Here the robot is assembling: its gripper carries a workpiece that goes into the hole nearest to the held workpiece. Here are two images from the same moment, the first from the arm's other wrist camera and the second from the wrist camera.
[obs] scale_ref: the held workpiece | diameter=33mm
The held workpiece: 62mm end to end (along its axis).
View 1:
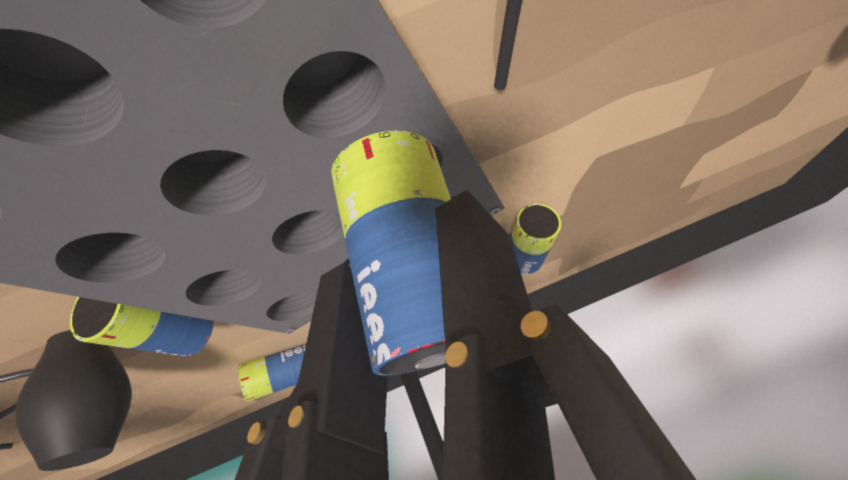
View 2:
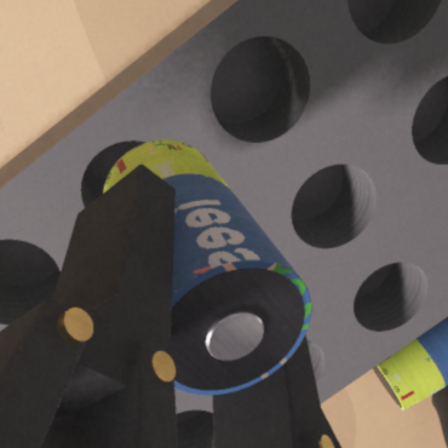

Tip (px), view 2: (160, 194)

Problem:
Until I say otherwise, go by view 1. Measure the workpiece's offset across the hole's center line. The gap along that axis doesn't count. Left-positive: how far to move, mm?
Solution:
5 mm

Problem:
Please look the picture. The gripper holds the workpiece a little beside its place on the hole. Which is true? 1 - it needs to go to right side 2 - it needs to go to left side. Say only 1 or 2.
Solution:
2
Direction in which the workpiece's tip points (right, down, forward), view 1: [-0.25, -0.88, 0.41]
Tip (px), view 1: (383, 166)
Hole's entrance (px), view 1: (336, 98)
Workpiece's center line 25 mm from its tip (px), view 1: (402, 235)
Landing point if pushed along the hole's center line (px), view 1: (358, 110)

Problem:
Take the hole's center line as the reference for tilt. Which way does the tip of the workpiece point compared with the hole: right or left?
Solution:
Right

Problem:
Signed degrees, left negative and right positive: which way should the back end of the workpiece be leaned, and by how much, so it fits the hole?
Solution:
+7°
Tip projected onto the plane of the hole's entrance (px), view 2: (149, 166)
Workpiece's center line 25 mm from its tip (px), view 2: (183, 238)
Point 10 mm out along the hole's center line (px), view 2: (135, 201)

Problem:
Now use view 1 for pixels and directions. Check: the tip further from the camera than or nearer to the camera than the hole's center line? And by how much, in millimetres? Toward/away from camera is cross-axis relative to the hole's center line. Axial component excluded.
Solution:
8 mm further

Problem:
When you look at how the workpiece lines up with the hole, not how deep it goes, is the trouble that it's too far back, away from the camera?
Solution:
Yes
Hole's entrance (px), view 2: (132, 190)
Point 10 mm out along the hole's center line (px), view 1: (345, 119)
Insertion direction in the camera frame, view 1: [-0.36, -0.82, 0.45]

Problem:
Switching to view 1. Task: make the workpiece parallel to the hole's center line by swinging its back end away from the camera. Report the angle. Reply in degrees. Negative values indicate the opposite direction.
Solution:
-3
